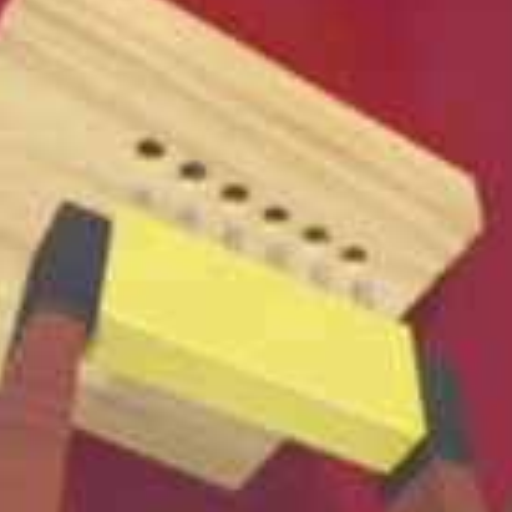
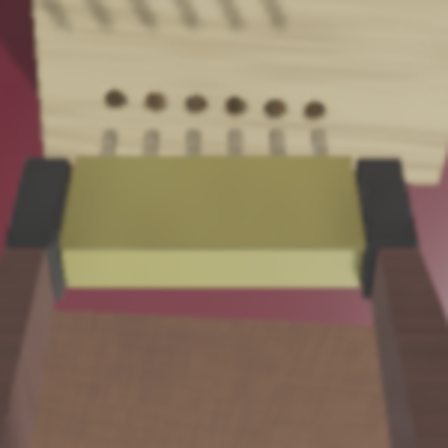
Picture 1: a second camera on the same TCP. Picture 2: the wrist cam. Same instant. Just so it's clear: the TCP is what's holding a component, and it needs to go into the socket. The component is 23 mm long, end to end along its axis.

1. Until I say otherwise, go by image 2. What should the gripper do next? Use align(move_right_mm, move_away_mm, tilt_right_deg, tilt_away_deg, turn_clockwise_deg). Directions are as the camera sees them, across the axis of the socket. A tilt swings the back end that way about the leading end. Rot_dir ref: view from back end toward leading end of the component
align(0.0, 0.0, 0, 0, 4)
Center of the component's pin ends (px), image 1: (255, 242)
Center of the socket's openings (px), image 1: (255, 208)
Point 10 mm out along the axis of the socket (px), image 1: (255, 266)
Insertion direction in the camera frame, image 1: [0.00, -0.67, 0.75]
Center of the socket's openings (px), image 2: (214, 105)
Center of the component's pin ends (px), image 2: (214, 134)
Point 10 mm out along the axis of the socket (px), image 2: (214, 155)
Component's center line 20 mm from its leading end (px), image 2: (212, 250)
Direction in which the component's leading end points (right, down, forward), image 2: [0.00, -0.67, 0.74]
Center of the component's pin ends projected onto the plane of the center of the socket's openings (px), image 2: (214, 105)
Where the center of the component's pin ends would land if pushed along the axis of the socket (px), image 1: (255, 208)
